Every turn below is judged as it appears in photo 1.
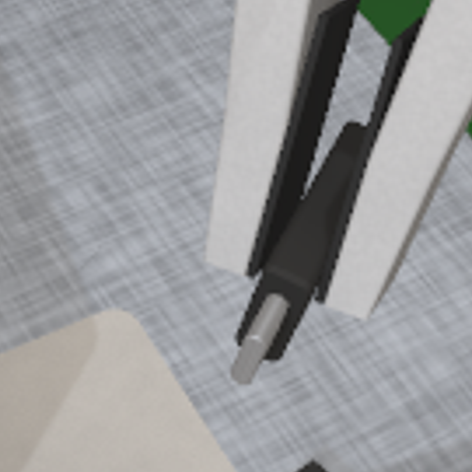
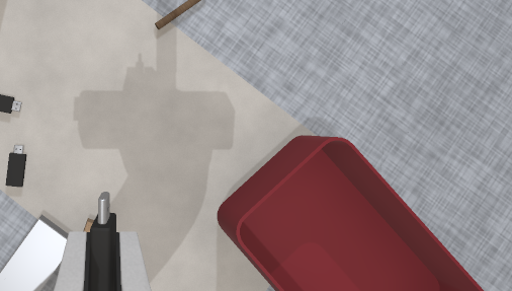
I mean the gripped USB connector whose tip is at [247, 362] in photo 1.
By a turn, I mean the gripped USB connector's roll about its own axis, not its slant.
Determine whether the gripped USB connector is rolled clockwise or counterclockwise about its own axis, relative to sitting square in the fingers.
Clockwise

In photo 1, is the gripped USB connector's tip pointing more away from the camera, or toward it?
Toward
